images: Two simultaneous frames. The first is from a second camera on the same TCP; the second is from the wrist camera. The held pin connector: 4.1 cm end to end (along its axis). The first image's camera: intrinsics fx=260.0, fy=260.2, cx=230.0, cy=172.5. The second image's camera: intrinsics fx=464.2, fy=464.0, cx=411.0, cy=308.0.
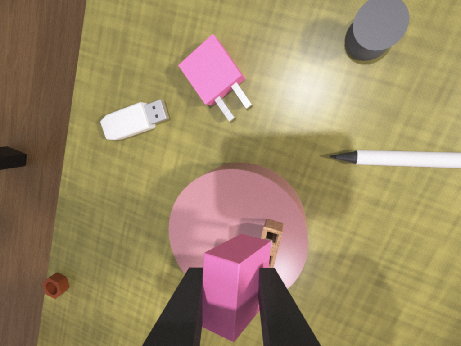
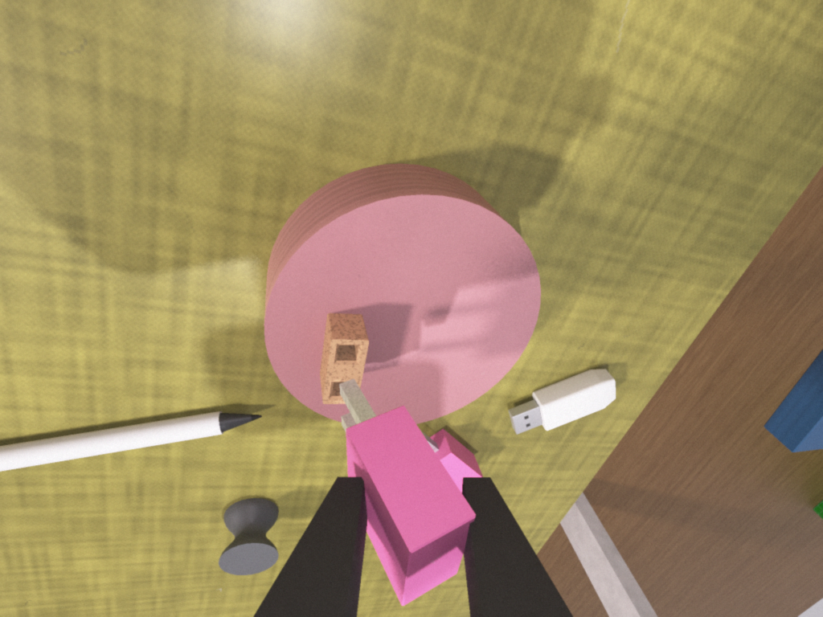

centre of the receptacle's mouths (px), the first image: x=268, y=249
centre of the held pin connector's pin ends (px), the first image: x=267, y=255
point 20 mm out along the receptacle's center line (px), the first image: x=263, y=271
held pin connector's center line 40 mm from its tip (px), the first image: x=220, y=295
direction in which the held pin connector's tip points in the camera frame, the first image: [0.50, -0.04, 0.87]
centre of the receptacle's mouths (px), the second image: x=345, y=373
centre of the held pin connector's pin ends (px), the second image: x=347, y=402
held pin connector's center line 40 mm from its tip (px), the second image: x=433, y=558
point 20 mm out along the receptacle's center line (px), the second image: x=355, y=433
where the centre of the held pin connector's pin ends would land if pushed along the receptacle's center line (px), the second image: x=343, y=377
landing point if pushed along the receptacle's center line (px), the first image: x=269, y=246

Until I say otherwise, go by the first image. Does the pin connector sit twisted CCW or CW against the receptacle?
It sits twisted 10° CCW.

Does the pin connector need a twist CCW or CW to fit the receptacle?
It needs a 10° twist CW.

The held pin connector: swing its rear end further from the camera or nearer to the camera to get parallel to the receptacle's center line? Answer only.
further

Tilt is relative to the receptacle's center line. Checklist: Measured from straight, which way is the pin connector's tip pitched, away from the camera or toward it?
The tip is pitched 5° away from the camera.

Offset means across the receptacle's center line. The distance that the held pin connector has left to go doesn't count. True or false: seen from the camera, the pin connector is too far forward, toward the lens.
True

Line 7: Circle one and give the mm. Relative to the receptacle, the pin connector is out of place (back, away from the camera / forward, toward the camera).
Forward, toward the camera, 1.3 mm

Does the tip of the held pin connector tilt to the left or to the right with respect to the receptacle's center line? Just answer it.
right

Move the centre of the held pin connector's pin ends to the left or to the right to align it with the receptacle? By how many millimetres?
left, 0.3 mm

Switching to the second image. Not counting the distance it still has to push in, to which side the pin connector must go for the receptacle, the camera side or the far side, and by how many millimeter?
To the camera side, 1.2 mm.
